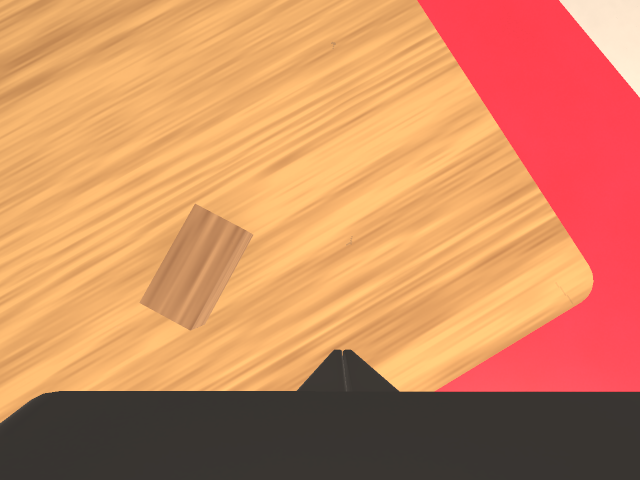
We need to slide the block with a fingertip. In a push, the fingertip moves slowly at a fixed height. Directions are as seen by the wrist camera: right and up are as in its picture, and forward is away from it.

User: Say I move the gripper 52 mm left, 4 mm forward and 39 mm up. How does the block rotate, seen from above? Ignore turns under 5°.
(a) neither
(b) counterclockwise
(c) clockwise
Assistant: b

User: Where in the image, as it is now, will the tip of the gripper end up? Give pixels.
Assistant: (207, 254)
